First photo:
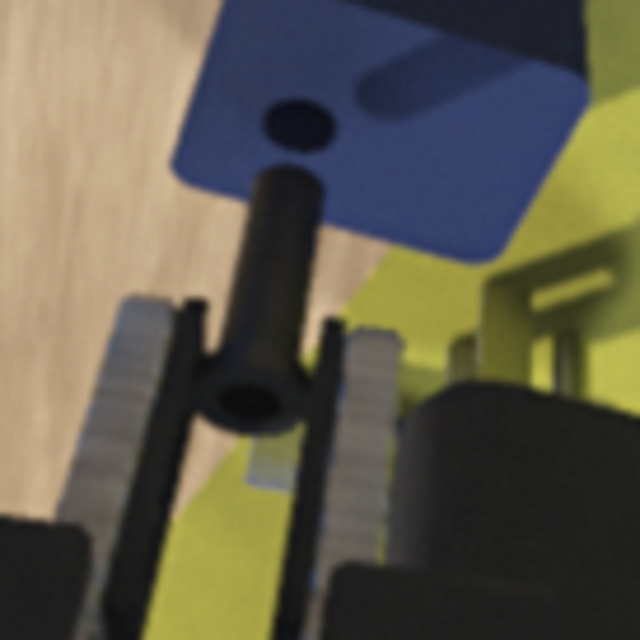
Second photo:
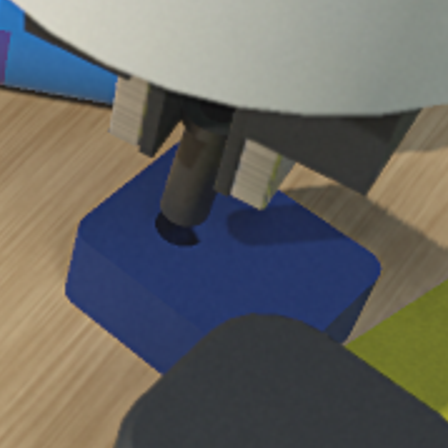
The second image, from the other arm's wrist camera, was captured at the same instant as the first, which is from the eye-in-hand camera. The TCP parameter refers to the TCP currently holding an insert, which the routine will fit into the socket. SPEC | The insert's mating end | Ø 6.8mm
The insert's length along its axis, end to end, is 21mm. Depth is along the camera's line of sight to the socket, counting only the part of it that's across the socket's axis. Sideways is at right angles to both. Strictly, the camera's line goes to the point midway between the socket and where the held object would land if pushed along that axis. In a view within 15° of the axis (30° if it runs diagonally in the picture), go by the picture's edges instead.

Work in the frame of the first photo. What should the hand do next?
Move the insert 1.6 mm closer to the camera. Then guide it straight in.
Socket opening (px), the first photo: (300, 126)
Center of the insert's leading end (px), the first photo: (289, 189)
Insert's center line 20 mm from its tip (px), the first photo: (251, 395)
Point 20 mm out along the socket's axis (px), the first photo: (260, 312)
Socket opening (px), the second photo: (181, 226)
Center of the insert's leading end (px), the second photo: (184, 207)
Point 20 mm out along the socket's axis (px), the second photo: (209, 133)
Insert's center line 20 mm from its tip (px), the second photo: (218, 111)
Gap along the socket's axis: 6.1 mm
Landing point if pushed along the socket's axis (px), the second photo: (176, 234)
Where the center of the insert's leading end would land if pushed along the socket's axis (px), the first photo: (299, 139)
